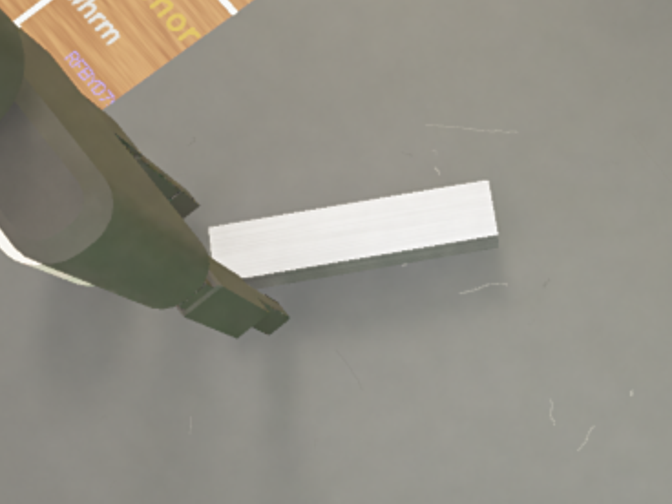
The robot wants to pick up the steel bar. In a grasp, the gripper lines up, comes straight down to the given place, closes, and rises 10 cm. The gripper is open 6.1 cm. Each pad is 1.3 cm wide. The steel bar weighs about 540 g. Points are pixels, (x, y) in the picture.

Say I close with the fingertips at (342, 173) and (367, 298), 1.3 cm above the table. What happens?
It's held firmly, and lifts cleanly.
